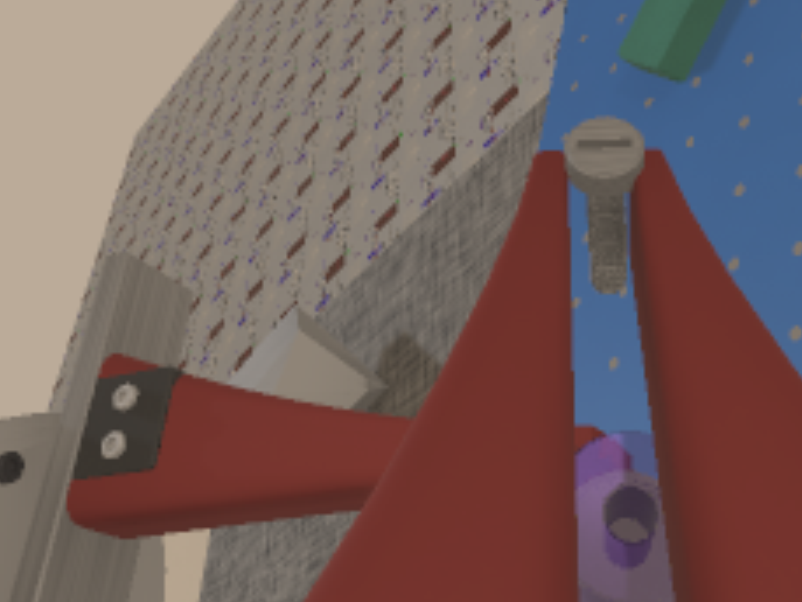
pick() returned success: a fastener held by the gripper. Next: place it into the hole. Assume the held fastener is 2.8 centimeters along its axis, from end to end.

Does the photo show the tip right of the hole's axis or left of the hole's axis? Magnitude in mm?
6 mm left
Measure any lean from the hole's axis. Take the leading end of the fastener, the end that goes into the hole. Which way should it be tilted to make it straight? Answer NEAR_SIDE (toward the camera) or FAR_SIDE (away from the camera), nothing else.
FAR_SIDE
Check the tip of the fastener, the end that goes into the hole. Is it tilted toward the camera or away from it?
Toward the camera
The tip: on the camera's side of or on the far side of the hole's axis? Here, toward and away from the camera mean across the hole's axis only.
far side
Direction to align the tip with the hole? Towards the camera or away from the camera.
towards
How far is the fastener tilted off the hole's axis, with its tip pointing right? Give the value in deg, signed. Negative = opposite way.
3.1
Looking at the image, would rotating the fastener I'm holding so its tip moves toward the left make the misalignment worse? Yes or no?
No
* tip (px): (608, 280)
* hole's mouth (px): (632, 512)
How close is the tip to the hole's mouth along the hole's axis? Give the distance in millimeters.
Hard to tell from nearly end-on: probably 1 to 15 mm. A side view would help.
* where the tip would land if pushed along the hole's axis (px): (607, 292)
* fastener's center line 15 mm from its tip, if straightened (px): (611, 228)
